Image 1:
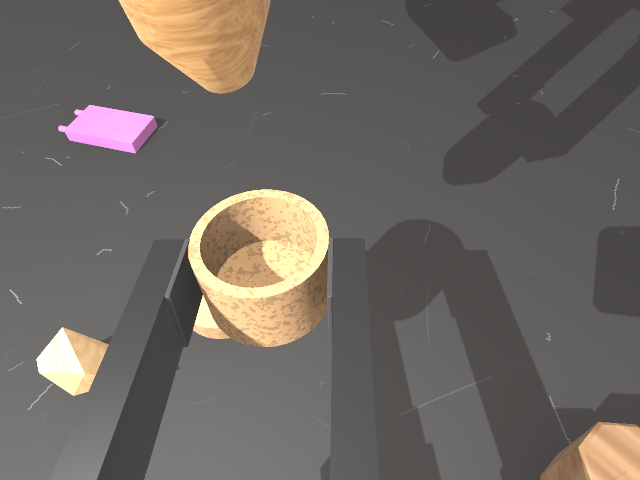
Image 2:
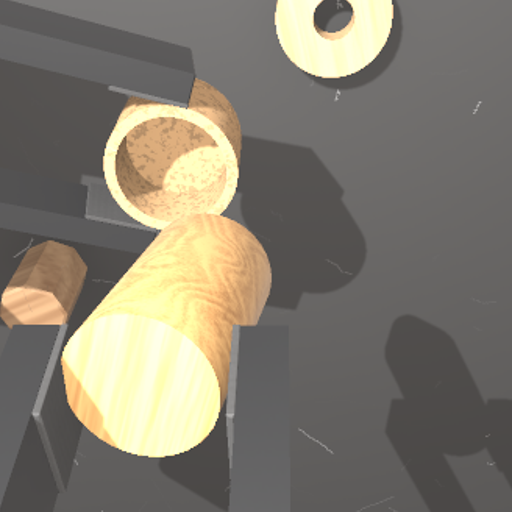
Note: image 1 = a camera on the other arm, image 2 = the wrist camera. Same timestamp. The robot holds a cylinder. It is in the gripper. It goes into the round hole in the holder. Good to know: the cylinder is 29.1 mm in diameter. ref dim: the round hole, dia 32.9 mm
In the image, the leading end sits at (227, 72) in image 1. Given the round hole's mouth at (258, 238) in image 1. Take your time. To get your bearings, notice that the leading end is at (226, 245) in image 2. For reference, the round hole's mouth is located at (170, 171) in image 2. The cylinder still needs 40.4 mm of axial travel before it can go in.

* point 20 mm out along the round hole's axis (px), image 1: (247, 187)
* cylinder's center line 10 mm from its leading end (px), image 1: (213, 37)
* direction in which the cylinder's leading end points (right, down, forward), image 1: [0.12, 0.47, 0.87]
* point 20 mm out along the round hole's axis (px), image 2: (162, 202)
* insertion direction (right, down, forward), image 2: [0.03, -0.60, 0.80]
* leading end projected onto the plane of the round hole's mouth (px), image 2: (234, 177)
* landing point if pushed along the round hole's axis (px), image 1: (252, 192)
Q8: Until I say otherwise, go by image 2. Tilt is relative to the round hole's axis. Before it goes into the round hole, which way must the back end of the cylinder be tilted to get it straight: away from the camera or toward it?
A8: The back end must be tilted 5° away from the camera.
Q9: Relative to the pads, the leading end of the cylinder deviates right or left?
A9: right
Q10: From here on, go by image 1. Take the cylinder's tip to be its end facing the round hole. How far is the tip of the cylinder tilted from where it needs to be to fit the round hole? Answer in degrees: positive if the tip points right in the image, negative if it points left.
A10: +7°
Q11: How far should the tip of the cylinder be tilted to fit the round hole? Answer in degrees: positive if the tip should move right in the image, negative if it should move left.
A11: -7°
